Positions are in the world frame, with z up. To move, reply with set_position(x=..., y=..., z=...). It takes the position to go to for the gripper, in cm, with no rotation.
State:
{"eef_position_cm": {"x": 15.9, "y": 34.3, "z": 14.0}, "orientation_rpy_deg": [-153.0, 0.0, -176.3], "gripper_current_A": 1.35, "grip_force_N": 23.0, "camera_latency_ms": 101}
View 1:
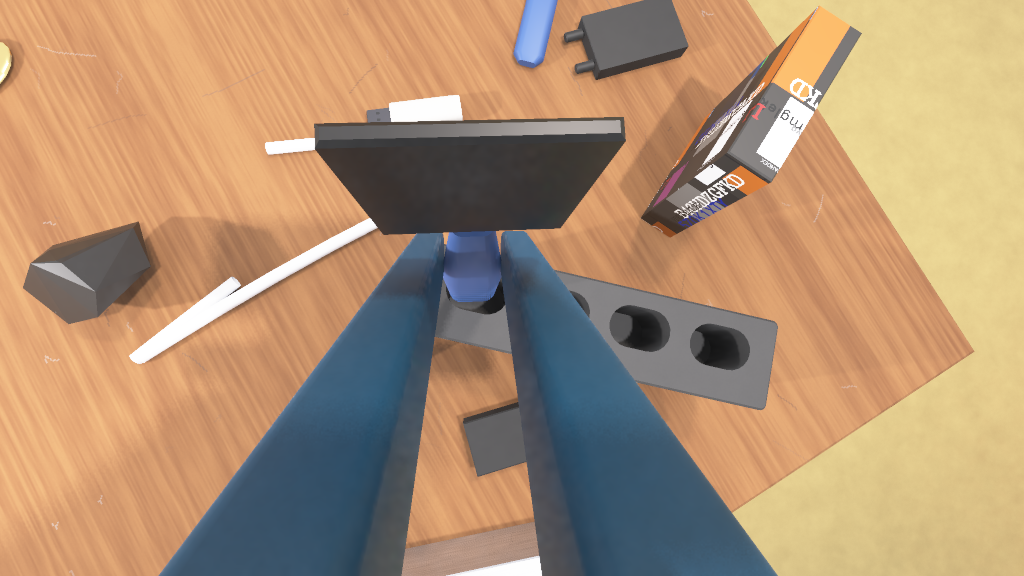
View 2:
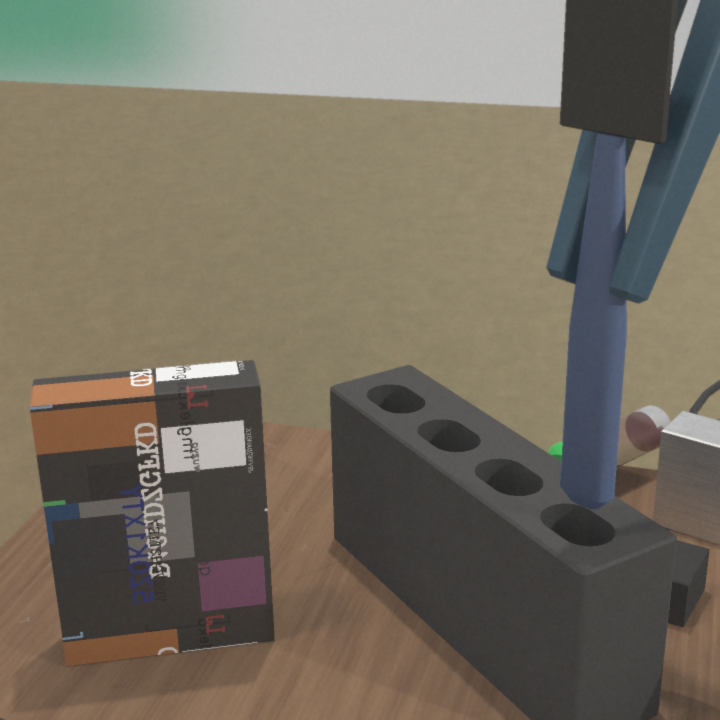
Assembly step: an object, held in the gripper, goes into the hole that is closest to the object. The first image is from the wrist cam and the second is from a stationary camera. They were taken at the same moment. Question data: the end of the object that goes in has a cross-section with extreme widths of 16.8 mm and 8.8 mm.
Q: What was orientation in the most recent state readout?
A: [-153.0, 0.0, -176.3]

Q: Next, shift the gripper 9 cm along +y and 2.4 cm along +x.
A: set_position(x=18.3, y=43.3, z=14.0)
